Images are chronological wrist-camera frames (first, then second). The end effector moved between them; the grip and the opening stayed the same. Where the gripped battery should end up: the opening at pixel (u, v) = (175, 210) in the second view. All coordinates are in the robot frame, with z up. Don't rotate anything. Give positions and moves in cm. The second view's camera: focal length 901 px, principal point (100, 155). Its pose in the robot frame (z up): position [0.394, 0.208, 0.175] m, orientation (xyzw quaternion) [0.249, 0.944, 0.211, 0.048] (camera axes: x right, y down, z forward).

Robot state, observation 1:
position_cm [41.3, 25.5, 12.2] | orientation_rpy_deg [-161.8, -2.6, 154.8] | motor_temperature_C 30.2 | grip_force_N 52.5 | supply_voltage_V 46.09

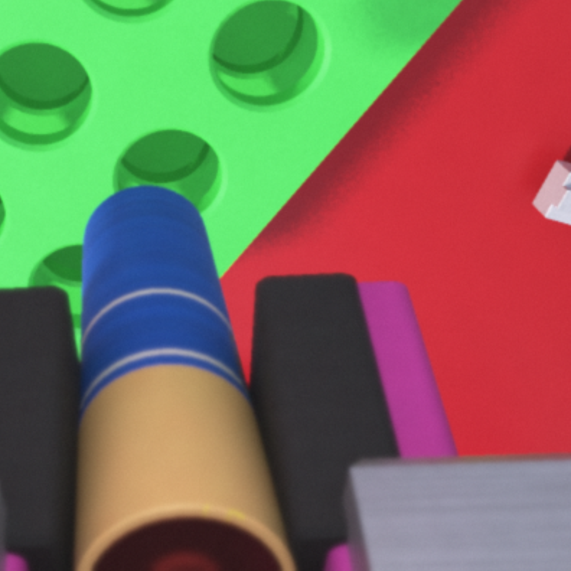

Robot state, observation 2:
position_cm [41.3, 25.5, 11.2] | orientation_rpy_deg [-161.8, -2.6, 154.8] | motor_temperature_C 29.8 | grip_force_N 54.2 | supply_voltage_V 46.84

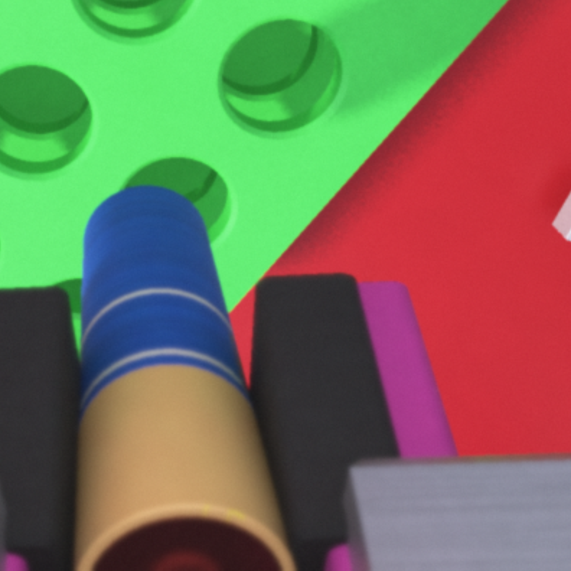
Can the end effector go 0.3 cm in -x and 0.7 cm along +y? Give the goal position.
[41.0, 26.2, 11.2]

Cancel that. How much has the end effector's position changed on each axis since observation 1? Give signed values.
[0.0, 0.0, -1.0]

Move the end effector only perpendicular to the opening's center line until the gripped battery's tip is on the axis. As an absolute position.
[41.2, 26.5, 11.2]

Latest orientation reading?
[-161.8, -2.6, 154.8]
